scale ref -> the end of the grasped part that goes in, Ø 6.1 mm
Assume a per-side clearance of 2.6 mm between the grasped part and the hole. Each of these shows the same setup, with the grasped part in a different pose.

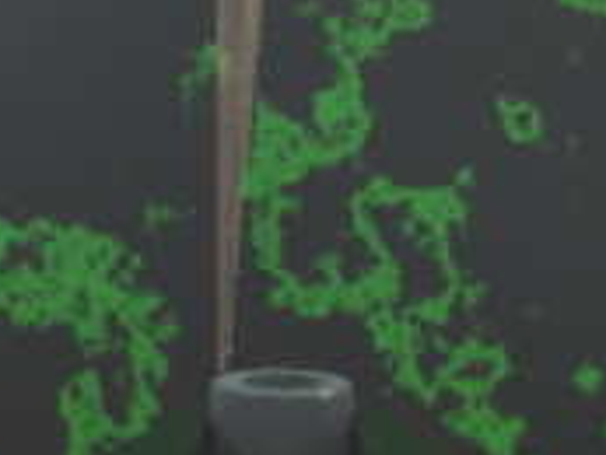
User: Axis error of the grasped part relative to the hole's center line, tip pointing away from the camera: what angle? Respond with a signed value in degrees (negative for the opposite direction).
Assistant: 6.2
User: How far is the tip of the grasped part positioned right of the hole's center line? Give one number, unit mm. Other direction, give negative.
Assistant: -8
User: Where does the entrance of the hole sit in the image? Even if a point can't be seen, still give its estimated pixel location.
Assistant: (282, 381)
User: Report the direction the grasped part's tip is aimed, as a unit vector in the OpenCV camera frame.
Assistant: [-0.05, 0.99, 0.16]

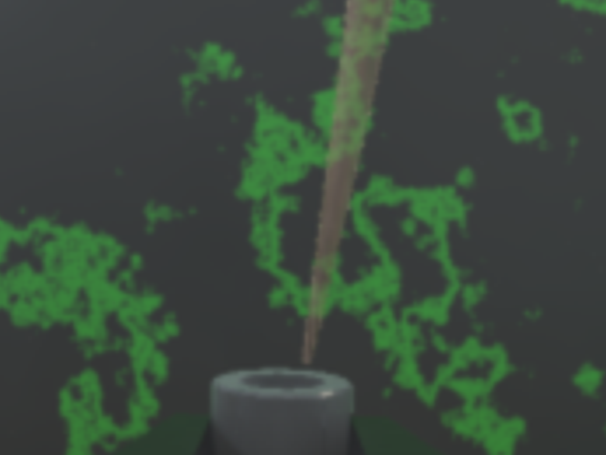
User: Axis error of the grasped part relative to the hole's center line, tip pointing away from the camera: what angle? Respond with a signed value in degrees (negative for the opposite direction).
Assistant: 12.1
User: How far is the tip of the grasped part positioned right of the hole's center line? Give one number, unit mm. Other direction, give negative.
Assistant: 3
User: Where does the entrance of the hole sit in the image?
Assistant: (282, 381)
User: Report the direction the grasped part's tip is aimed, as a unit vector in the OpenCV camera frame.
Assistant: [-0.16, 0.95, 0.26]

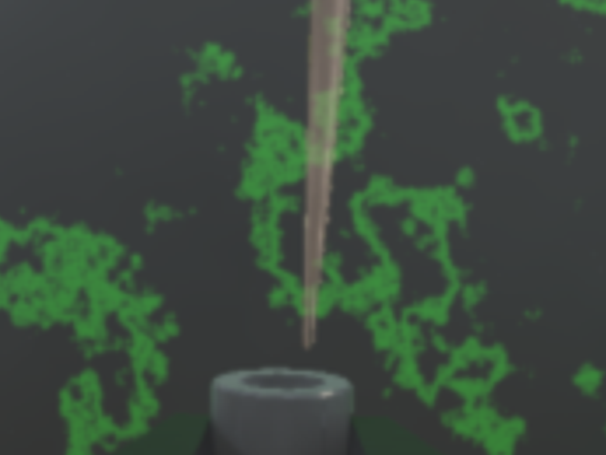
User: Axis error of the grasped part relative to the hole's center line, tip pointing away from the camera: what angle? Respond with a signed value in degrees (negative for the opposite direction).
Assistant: -6.4
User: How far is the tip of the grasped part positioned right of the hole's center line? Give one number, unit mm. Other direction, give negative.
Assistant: 3
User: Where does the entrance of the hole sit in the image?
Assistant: (282, 381)
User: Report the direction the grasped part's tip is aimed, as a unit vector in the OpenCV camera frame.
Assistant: [-0.07, 1.00, -0.06]

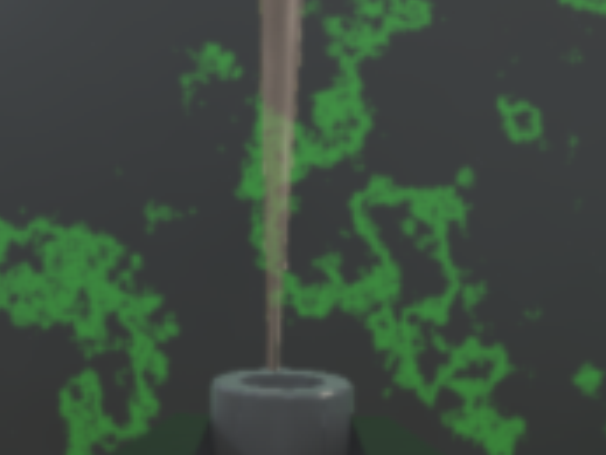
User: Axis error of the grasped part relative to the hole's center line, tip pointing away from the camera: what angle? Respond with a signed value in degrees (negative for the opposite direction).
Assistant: 0.0
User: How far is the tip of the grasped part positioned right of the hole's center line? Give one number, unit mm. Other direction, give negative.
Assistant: -1
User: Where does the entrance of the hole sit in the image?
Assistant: (282, 381)
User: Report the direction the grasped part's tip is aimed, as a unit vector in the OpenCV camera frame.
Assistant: [-0.02, 1.00, 0.05]

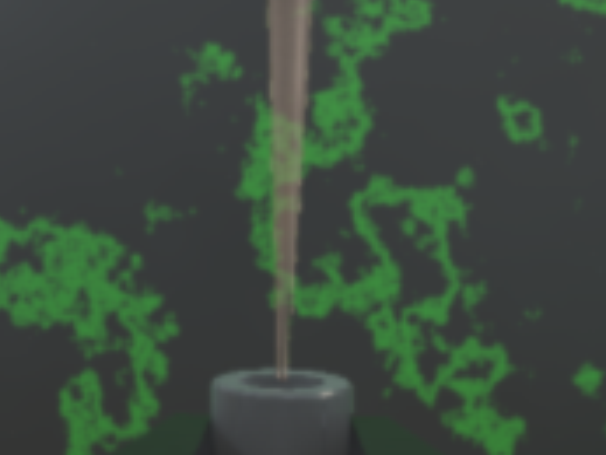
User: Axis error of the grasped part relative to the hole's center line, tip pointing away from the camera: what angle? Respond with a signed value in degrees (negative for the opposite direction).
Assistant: 0.0
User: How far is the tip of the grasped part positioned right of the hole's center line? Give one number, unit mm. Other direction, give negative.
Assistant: 0
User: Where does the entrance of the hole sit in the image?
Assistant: (282, 381)
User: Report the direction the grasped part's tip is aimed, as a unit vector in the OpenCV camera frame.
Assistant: [-0.02, 1.00, 0.05]

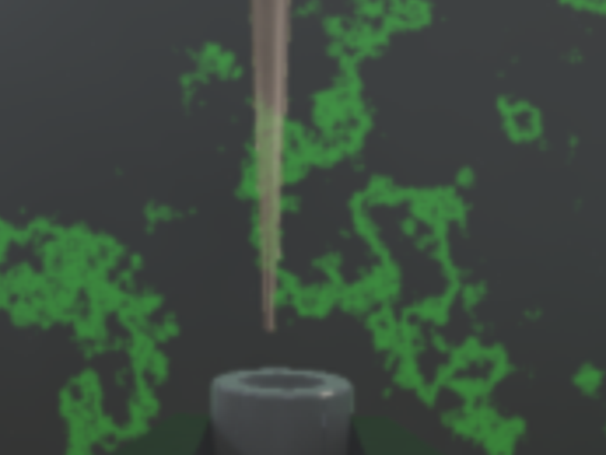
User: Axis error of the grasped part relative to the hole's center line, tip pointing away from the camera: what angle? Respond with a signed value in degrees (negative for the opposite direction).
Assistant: -2.8
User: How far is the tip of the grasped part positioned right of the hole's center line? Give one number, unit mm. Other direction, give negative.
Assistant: -2
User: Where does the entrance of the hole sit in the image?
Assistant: (282, 381)
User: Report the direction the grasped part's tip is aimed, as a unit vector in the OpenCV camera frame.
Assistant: [0.00, 1.00, 0.00]

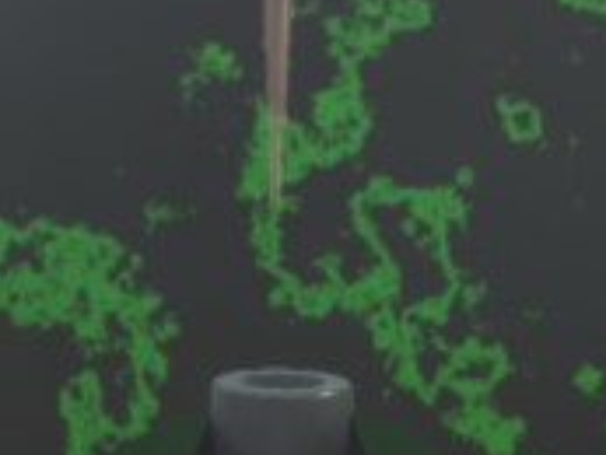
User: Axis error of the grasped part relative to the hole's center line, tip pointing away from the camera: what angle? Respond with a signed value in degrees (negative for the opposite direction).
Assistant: -0.1
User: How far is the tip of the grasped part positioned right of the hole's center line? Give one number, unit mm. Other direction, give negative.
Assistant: -2
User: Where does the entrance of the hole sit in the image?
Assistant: (282, 381)
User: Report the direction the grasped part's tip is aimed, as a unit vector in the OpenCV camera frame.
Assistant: [-0.02, 1.00, 0.05]

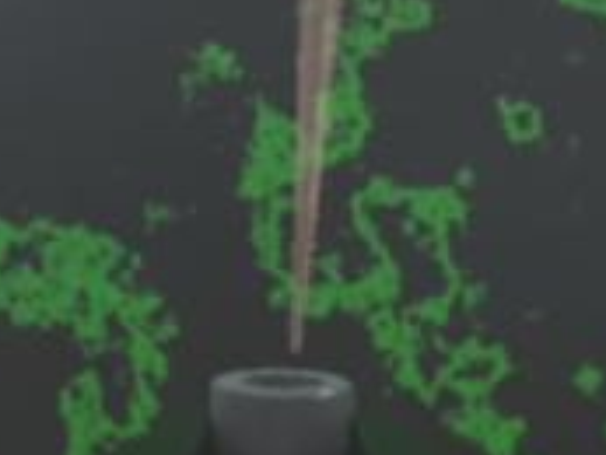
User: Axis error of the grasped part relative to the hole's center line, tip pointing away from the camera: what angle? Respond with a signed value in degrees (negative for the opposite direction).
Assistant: -5.2
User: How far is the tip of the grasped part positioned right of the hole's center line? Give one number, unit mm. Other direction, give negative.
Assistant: 2
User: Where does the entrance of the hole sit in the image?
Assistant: (282, 381)
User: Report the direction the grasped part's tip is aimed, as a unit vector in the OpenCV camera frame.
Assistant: [-0.08, 1.00, -0.04]
